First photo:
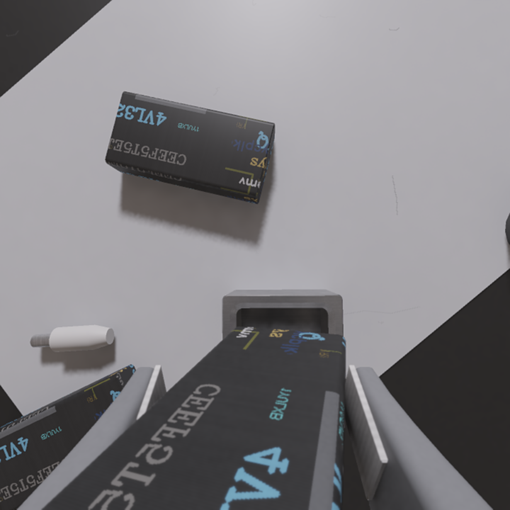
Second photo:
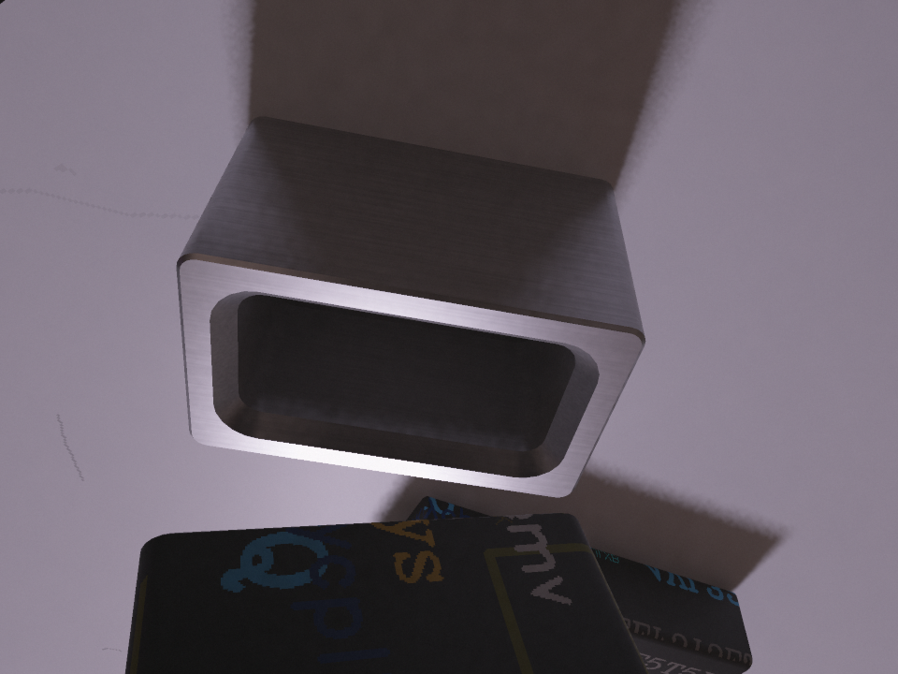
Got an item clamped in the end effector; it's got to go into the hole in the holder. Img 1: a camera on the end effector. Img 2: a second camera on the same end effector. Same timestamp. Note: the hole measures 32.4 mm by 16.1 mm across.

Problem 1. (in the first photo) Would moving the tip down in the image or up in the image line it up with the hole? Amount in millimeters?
Up, 2 mm
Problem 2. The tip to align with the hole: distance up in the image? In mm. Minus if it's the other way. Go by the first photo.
2
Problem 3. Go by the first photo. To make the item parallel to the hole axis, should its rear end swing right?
Yes
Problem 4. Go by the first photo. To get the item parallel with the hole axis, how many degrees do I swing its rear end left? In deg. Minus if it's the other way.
-14
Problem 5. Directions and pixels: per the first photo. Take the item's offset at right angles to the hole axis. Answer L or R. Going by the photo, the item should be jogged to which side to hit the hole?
L
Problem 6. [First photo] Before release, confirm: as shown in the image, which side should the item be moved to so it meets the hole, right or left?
Left
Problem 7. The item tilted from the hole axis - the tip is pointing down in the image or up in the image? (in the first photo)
Up
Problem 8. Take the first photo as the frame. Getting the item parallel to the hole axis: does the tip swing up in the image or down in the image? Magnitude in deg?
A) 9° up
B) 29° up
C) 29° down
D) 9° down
D
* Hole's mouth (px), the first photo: x=282, y=332
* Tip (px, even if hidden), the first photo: x=287, y=355
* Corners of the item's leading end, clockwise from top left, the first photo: x=234, y=327, x=344, y=336, x=344, y=387, x=236, y=373
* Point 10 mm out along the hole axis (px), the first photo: x=283, y=338
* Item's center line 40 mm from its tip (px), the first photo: x=234, y=468
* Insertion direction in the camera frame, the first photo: [0.06, 0.04, 1.00]
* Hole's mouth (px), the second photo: x=399, y=394
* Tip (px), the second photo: x=367, y=585
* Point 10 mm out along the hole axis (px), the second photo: x=388, y=477
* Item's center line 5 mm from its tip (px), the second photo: x=376, y=645
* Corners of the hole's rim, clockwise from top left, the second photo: x=231, y=304, x=584, y=363, x=539, y=469, x=233, y=422
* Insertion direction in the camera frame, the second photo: [0.05, -0.67, 0.74]
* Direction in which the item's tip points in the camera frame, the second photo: [-0.22, -0.57, 0.79]
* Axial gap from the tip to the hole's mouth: 22 mm
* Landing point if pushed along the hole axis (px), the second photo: x=395, y=379
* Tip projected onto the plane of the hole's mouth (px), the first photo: x=284, y=337
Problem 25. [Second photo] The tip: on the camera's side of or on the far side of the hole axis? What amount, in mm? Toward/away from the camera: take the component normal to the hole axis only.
Camera's side, 2 mm
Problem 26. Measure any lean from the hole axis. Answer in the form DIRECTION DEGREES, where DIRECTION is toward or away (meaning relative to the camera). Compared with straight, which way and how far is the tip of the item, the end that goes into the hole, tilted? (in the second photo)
away 8
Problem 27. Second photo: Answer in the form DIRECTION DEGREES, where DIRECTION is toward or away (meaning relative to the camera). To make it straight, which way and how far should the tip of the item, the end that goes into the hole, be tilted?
toward 8
